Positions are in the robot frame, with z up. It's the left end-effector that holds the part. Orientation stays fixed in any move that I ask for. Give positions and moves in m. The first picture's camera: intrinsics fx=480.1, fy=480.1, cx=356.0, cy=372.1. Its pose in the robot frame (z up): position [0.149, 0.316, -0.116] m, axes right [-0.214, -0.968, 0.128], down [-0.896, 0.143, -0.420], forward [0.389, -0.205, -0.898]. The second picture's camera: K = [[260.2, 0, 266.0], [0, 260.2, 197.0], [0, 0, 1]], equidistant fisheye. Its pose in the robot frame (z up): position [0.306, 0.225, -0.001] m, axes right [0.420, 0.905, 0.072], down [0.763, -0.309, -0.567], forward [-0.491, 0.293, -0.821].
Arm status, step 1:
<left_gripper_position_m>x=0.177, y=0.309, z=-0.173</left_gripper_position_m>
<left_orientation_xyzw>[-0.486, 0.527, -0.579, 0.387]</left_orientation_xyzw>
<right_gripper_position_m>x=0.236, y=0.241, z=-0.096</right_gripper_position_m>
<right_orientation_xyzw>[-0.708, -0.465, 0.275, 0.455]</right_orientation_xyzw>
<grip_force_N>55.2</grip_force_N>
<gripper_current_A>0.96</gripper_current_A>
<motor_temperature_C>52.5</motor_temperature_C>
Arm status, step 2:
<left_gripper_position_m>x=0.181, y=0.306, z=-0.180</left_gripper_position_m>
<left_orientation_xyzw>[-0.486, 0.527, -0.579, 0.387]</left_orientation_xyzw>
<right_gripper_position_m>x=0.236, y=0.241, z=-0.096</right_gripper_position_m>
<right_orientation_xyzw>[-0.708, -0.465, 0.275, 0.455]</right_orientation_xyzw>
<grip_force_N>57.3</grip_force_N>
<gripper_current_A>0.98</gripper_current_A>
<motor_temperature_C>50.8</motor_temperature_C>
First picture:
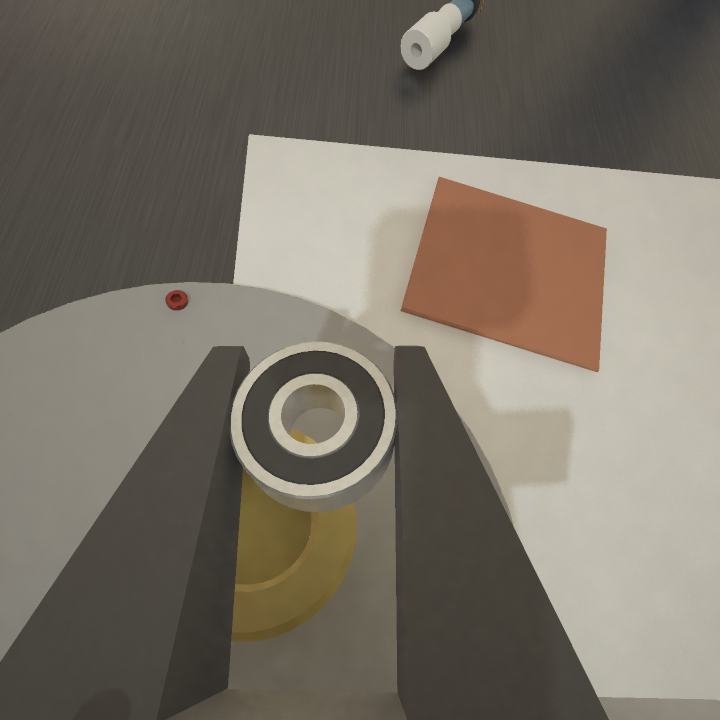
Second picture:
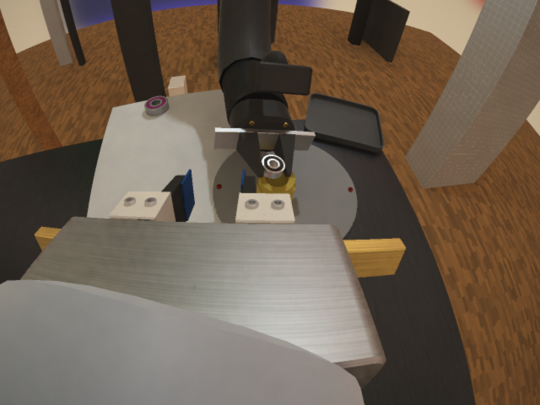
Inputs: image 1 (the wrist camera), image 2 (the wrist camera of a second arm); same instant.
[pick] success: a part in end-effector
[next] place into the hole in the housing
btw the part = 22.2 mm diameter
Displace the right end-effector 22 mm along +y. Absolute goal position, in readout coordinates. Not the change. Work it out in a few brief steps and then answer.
Now at x=0.236, y=0.241, z=-0.096
Move by x=0.000, y=0.022, z=0.000
x: 0.236 + 0.000 = 0.236
y: 0.241 + 0.022 = 0.263
z: -0.096 + 0.000 = -0.096
=> x=0.236, y=0.263, z=-0.096
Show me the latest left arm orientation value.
[-0.486, 0.527, -0.579, 0.387]
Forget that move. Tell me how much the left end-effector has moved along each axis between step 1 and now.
x=0.004, y=-0.003, z=-0.007
